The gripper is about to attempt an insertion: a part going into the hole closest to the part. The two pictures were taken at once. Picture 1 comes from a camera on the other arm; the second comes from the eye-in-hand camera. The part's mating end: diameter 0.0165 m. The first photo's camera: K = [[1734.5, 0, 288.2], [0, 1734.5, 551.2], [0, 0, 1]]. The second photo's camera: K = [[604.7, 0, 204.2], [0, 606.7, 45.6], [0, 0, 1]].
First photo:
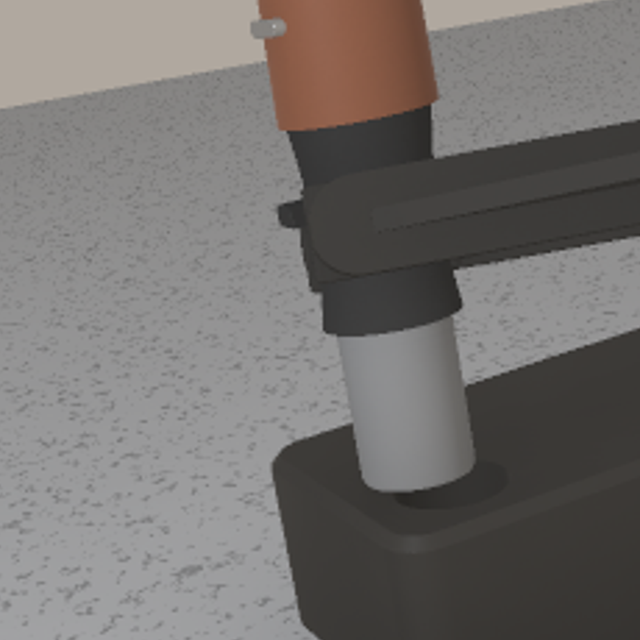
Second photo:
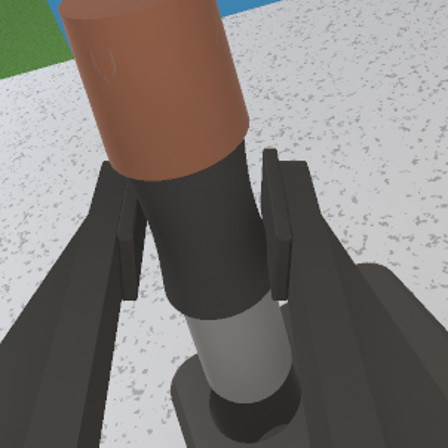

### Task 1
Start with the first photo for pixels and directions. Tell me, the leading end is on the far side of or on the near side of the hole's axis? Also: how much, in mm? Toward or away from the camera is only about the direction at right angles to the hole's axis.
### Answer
0.5 mm to the near side
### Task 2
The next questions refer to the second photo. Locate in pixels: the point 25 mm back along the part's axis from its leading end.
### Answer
x=218, y=262
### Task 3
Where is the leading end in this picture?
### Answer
x=248, y=362
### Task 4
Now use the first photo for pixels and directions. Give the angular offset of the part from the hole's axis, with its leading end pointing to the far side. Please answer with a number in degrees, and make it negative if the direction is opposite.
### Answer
-5
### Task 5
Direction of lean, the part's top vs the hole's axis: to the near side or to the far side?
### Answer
far side
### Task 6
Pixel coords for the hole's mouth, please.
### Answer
x=450, y=484
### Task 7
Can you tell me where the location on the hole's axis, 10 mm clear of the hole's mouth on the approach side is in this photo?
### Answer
x=441, y=420
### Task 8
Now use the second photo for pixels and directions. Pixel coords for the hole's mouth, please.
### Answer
x=254, y=393
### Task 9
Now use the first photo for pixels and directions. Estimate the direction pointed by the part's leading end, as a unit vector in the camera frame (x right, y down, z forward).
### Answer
[0.19, 0.93, 0.33]
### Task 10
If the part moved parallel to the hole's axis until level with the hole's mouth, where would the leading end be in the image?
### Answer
x=422, y=489
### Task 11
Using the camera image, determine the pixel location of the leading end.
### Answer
x=419, y=472
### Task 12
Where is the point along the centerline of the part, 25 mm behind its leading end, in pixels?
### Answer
x=390, y=304
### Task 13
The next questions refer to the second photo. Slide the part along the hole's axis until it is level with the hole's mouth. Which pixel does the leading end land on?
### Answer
x=253, y=372
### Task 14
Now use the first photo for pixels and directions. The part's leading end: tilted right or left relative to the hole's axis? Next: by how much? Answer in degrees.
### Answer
1° right
